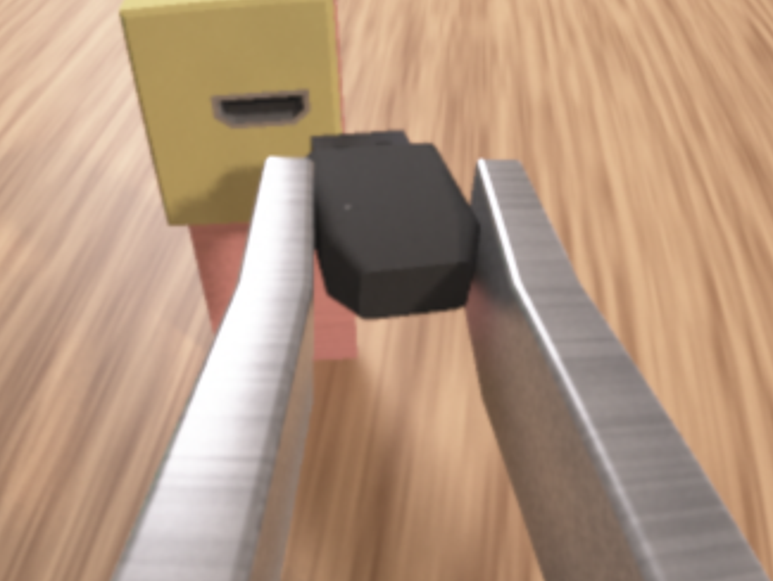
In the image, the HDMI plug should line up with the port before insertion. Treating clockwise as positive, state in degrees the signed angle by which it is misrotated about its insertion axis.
+4.5°
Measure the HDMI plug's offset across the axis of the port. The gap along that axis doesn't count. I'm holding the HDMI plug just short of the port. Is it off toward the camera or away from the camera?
It's off toward the camera.
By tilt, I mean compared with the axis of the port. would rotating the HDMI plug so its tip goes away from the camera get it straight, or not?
no
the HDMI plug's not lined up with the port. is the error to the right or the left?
to the right
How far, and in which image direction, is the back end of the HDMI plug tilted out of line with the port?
9.0° to the right
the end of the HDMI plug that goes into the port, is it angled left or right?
left
